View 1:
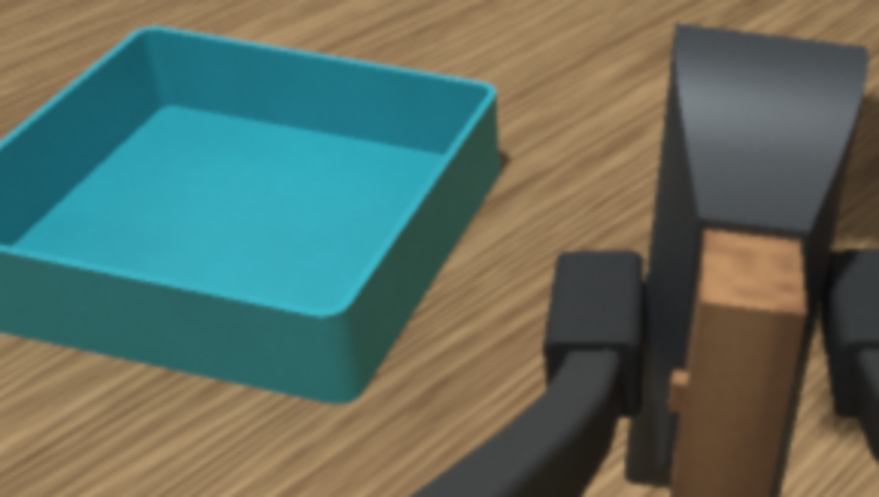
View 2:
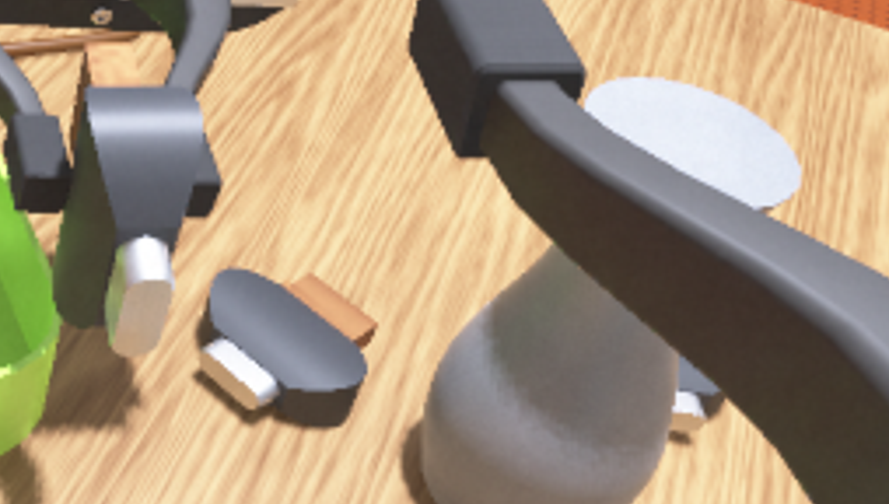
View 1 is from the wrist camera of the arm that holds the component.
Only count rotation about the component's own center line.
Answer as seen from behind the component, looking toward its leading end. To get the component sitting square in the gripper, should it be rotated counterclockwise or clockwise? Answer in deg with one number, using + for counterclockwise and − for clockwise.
7
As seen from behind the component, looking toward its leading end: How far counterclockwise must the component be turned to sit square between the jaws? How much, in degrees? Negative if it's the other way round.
7
